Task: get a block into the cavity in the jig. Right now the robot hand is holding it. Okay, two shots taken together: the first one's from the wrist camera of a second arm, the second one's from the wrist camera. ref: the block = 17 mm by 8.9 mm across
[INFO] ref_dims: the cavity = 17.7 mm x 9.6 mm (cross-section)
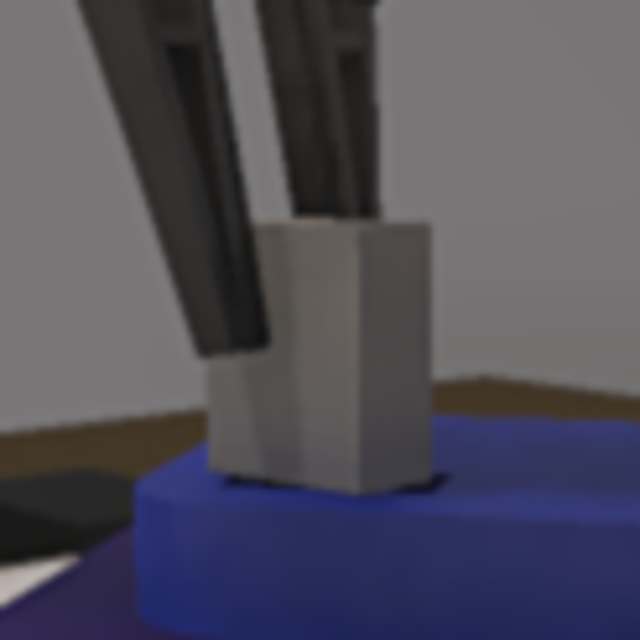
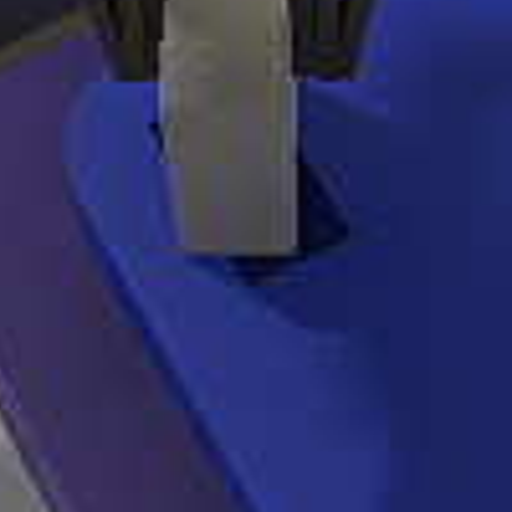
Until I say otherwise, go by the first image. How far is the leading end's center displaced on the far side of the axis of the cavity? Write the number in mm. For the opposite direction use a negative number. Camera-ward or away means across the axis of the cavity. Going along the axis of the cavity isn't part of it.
0
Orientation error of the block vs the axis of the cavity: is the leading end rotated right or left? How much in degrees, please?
0 degrees
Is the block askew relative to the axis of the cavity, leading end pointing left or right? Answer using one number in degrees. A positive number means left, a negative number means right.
0
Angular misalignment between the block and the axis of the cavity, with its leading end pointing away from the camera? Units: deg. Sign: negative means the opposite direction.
0
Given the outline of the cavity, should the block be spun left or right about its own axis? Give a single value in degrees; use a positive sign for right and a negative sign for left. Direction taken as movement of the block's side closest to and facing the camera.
29
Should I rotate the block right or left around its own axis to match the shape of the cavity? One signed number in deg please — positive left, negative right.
-29
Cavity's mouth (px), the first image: (337,479)
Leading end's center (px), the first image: (318,477)
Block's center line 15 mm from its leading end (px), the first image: (316,294)
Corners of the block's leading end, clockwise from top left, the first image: (208,472), (281,459), (432,482), (360,497)
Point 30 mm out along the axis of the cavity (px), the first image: (331,111)
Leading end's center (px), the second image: (240,162)
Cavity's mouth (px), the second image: (249,178)
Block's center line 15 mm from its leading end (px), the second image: (230,56)
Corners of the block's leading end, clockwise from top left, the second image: (190,76), (297,76), (293,253), (181,253)
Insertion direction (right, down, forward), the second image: [0.02, 0.30, 0.95]
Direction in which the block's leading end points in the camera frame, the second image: [0.02, 0.30, 0.95]
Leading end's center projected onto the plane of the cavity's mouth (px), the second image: (240,163)
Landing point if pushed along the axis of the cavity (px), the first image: (318,478)
